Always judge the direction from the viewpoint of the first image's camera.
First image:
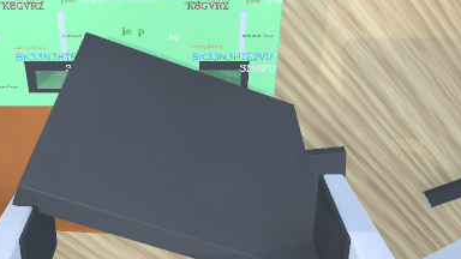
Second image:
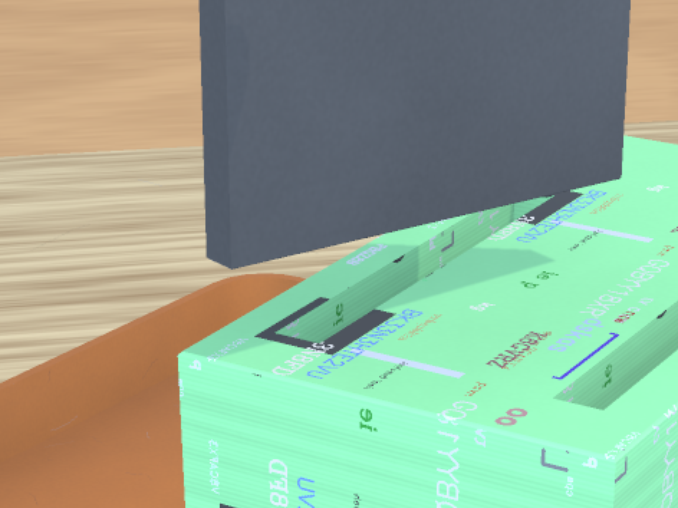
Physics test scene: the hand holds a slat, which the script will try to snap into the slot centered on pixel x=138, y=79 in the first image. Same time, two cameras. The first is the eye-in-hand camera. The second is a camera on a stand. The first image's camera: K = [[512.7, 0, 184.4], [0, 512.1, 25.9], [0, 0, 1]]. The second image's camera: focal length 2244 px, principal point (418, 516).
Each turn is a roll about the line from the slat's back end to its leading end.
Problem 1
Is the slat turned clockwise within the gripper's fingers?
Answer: yes
